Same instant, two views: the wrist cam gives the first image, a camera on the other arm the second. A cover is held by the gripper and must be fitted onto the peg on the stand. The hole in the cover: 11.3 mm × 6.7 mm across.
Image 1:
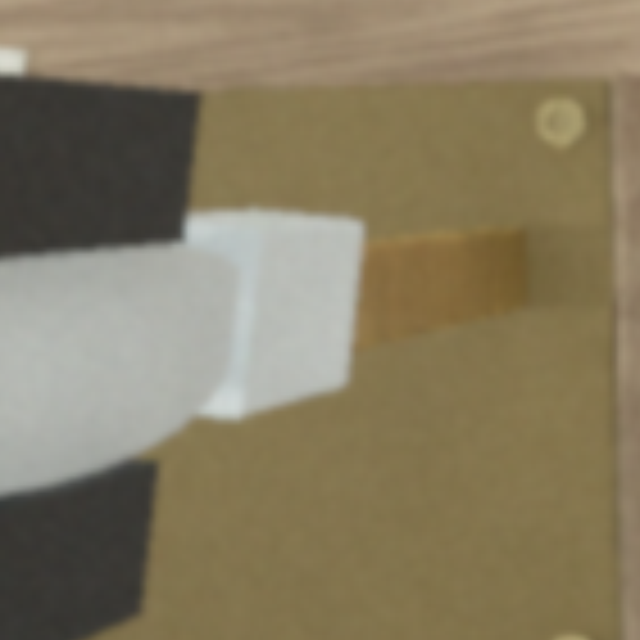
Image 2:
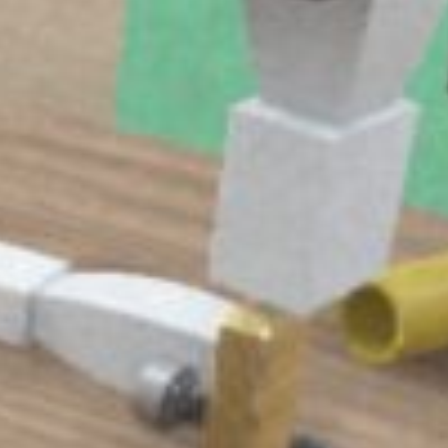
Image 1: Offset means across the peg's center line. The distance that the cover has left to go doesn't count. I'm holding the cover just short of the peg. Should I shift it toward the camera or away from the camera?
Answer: I should shift it away from the camera.

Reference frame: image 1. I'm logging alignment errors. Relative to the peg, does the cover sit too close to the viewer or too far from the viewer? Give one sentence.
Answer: It sits too close to the viewer.

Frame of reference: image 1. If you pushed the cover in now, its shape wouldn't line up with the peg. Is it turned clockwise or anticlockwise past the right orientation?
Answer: It's turned clockwise past it.
